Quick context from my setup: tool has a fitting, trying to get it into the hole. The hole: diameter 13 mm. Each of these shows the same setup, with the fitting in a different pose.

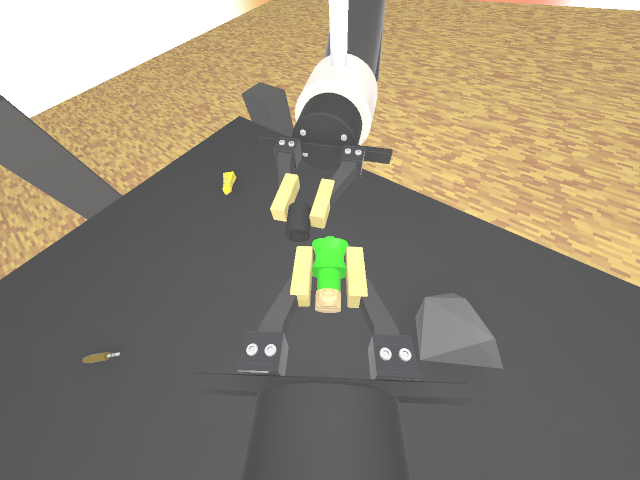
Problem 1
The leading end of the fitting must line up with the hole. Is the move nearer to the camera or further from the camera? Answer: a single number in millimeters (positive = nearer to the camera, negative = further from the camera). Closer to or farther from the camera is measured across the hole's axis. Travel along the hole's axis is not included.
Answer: +1
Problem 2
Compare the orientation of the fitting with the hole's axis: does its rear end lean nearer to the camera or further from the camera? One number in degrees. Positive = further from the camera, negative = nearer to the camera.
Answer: -1
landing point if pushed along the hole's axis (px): (330, 238)
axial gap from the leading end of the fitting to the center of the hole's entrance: 0 mm

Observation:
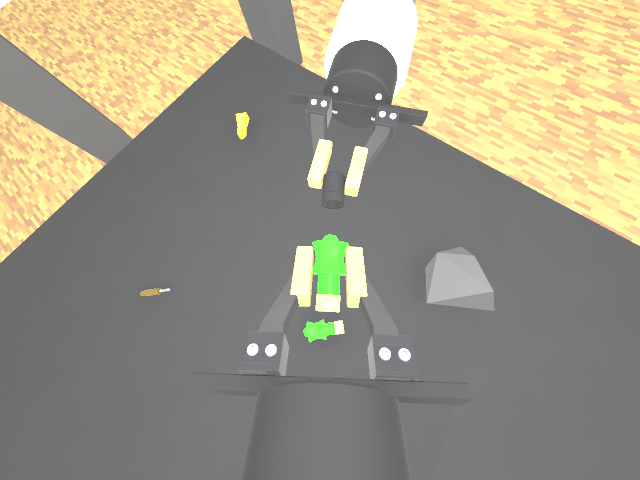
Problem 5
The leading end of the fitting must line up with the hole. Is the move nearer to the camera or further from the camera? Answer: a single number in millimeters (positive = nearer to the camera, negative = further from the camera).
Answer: -12
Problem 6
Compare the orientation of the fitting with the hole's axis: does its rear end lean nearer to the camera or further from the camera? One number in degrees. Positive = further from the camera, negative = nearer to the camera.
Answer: 0
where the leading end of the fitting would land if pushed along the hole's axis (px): (332, 198)
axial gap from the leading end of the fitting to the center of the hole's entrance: 27 mm

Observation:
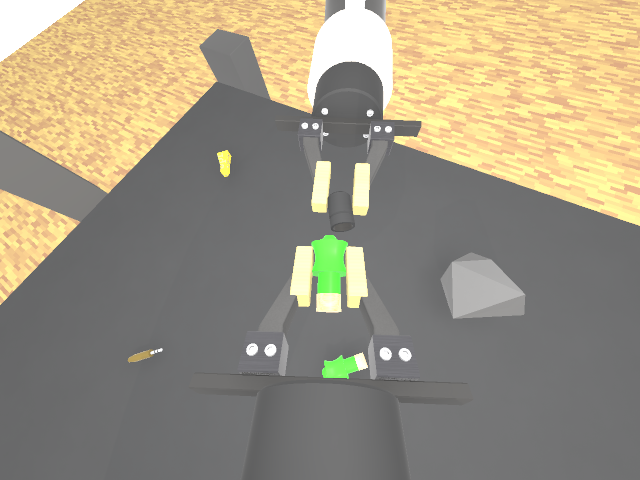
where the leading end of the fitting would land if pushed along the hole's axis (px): (328, 228)
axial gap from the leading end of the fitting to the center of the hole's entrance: 6 mm

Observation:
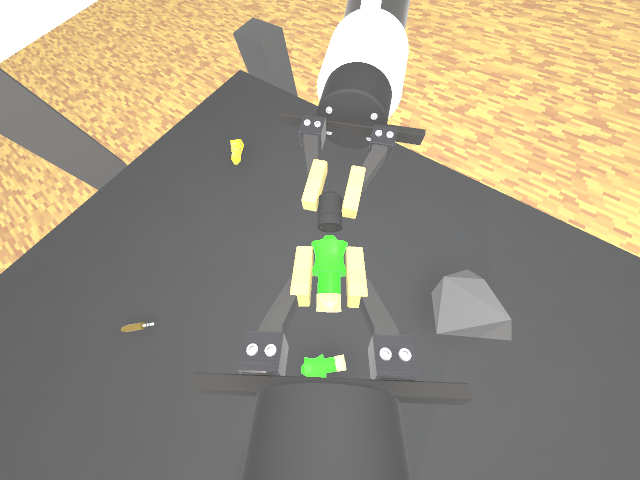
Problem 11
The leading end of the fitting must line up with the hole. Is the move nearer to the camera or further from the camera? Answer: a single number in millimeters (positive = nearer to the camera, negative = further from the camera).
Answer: 0
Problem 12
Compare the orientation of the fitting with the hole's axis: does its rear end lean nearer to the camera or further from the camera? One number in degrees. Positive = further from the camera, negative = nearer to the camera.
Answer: 0
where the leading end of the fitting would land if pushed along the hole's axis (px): (329, 227)
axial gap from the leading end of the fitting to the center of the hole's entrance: 6 mm
